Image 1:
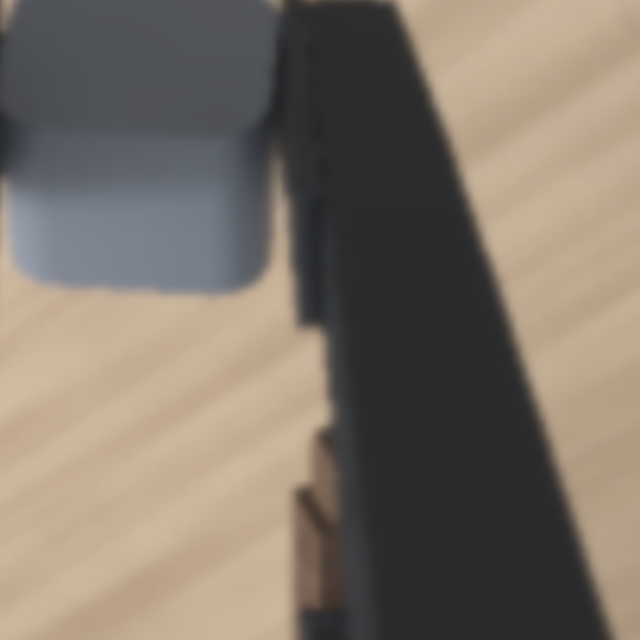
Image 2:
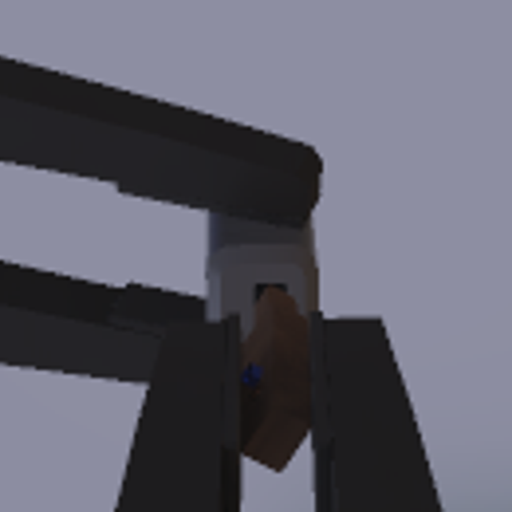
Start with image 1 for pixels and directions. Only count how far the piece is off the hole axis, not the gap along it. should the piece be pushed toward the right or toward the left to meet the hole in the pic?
toward the left
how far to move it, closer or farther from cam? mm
farther, 1 mm
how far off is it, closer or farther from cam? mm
closer, 1 mm
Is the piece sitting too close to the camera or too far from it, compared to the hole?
Too close
